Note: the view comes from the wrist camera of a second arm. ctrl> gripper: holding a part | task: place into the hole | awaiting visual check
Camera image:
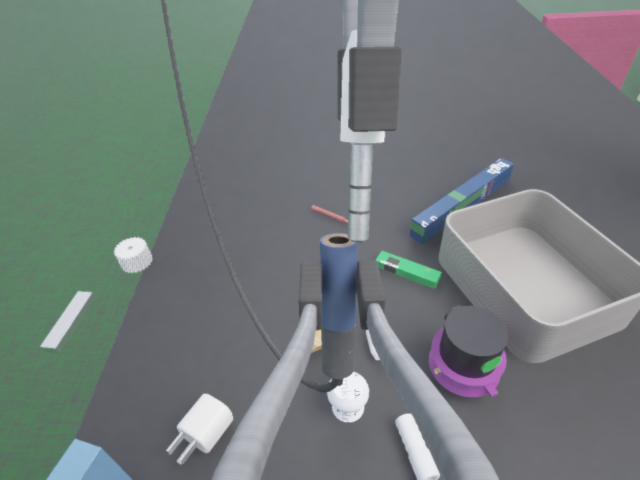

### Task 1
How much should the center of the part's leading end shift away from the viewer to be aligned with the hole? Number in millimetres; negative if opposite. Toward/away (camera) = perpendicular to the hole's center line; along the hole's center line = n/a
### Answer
6.2
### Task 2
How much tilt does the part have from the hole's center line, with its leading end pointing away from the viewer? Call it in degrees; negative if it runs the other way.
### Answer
-4
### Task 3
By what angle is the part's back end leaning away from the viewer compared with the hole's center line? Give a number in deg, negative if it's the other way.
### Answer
4
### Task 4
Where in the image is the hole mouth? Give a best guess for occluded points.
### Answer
(338, 240)
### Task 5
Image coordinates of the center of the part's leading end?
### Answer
(357, 240)
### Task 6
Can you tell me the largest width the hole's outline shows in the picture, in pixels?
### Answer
21 px
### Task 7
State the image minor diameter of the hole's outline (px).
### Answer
8 px
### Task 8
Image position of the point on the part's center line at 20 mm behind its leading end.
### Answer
(360, 175)
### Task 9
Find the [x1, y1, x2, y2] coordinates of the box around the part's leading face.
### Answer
[350, 238, 365, 242]
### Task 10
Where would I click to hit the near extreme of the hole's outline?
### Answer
(338, 244)
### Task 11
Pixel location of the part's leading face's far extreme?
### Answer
(357, 238)
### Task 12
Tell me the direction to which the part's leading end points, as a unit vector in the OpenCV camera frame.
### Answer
[-0.01, 0.95, 0.31]
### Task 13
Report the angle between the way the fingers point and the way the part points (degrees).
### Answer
4°
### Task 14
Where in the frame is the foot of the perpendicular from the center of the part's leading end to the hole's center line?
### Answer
(338, 232)
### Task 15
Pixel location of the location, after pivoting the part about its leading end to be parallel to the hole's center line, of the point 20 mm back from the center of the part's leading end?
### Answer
(359, 176)
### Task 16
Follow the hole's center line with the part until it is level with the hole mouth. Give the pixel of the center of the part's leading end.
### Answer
(357, 248)
